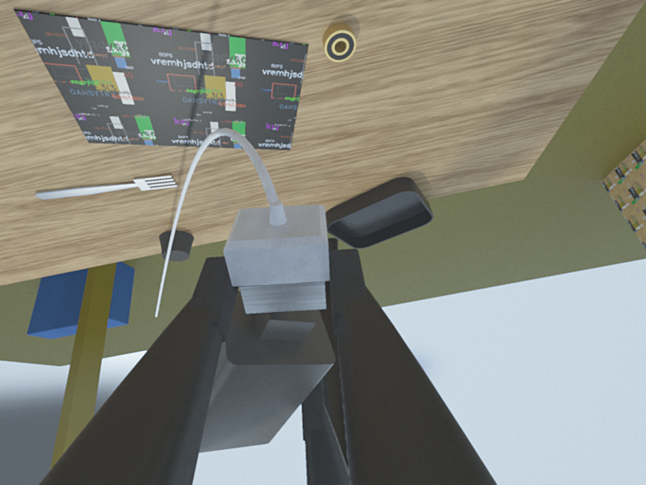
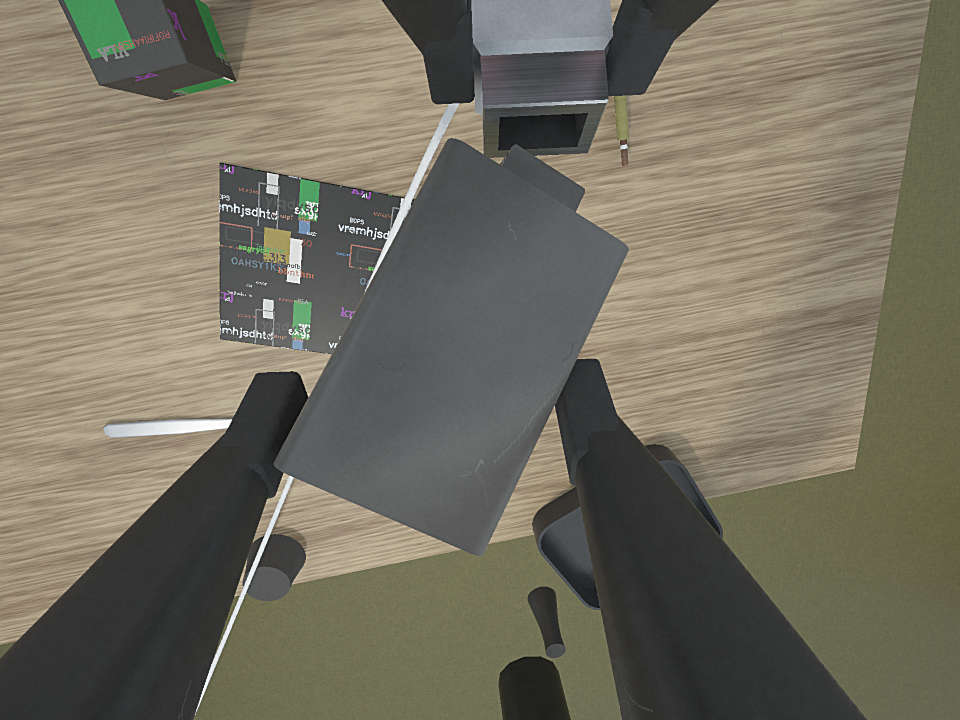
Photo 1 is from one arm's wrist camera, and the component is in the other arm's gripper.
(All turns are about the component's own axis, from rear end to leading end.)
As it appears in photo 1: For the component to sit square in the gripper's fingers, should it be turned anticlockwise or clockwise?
Clockwise

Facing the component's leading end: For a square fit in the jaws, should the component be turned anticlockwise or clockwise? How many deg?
Clockwise, 16°

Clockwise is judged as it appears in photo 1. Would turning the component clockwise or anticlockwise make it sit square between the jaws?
Clockwise
